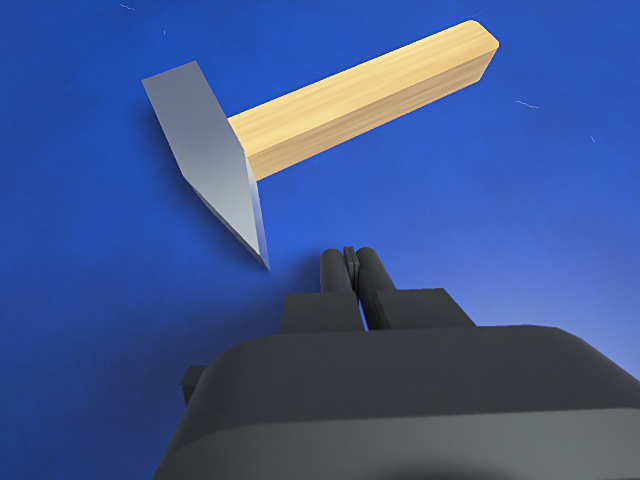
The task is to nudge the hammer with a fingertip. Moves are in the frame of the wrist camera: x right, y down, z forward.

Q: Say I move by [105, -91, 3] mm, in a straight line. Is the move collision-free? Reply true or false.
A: true

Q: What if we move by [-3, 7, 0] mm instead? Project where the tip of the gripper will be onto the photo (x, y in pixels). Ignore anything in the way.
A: [341, 282]
